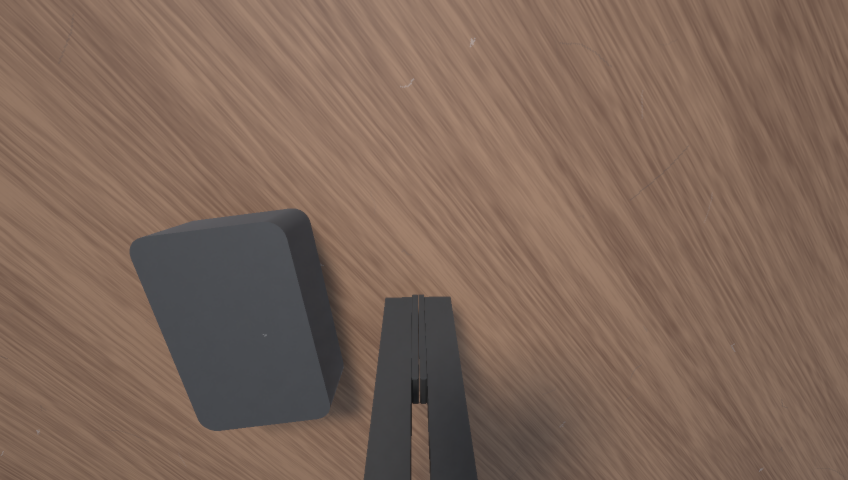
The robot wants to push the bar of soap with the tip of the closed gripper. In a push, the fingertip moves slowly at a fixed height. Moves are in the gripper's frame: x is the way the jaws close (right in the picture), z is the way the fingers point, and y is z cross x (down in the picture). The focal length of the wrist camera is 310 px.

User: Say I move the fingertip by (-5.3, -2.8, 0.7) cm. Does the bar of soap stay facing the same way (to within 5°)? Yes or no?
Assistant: No
